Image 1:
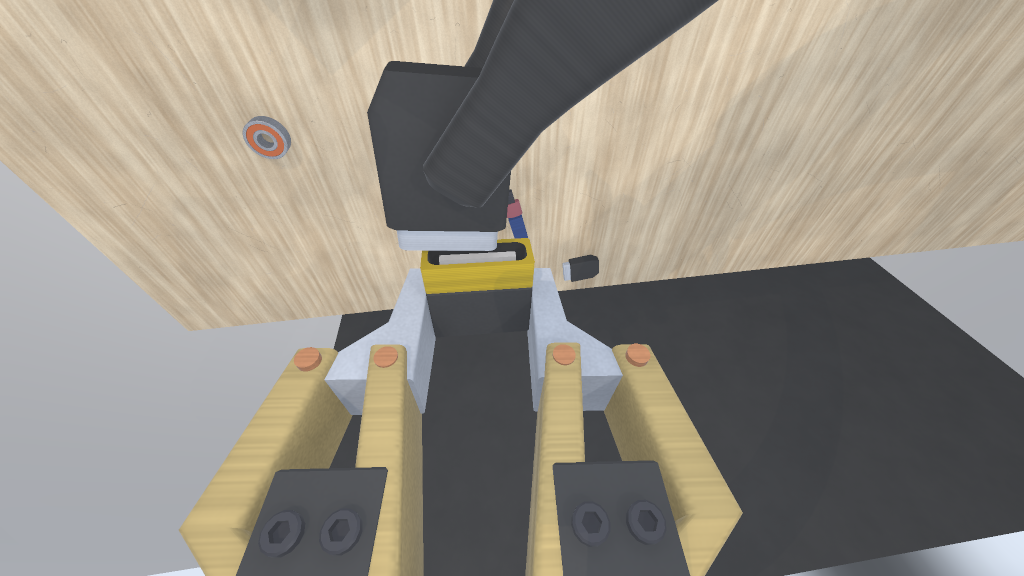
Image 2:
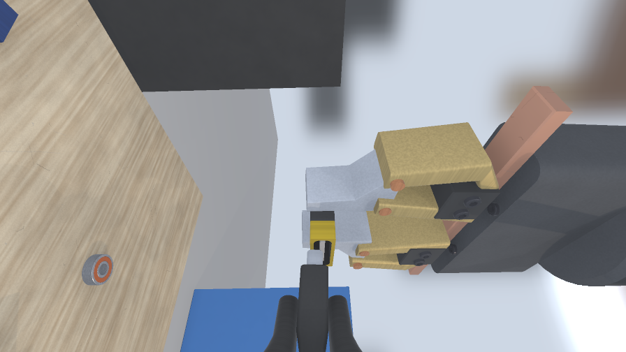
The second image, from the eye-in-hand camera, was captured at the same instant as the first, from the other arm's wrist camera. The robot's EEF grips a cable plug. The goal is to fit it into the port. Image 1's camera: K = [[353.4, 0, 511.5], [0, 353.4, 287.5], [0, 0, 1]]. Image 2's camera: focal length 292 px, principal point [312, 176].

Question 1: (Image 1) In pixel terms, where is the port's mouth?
[477, 253]
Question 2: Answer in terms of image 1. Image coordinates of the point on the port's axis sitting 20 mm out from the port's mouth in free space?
[472, 167]
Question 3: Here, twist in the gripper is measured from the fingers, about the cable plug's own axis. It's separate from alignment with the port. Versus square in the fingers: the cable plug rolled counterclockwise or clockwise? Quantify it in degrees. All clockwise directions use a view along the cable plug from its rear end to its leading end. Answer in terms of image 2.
0°
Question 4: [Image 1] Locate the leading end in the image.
[448, 243]
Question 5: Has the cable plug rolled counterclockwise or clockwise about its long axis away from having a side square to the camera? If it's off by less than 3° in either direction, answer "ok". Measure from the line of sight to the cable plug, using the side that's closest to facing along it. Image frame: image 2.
ok
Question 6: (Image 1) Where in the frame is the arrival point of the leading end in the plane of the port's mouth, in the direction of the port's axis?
[449, 246]
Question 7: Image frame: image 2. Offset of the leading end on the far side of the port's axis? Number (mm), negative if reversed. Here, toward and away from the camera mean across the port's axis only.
+6.2
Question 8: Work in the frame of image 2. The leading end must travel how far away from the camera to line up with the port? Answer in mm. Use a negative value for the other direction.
-6.2
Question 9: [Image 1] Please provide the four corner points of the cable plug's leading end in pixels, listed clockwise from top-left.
[401, 235], [495, 236], [497, 251], [398, 251]
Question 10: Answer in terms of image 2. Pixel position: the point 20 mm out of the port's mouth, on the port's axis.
[323, 309]
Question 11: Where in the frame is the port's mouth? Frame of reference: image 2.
[322, 253]
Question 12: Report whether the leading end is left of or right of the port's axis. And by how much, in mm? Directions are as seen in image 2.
Left, 2.8 mm
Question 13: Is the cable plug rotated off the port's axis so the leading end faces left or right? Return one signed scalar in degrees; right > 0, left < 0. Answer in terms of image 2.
+2
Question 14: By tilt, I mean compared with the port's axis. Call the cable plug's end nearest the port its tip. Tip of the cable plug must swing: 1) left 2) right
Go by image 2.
1
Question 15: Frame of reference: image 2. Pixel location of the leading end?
[315, 262]
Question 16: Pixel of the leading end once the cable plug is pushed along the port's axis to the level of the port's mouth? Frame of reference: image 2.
[314, 260]
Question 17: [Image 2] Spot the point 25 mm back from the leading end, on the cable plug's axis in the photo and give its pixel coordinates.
[312, 331]
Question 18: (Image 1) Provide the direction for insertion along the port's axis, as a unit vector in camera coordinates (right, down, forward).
[-0.02, 0.71, 0.71]
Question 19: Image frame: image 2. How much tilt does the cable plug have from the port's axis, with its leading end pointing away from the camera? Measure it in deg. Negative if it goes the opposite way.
+4
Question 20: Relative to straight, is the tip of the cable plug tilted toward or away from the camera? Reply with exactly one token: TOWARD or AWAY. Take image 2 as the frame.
AWAY
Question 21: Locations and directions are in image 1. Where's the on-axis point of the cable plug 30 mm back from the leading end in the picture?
[443, 95]
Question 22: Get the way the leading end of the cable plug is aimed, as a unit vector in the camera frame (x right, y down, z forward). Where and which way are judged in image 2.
[0.04, -0.72, 0.69]
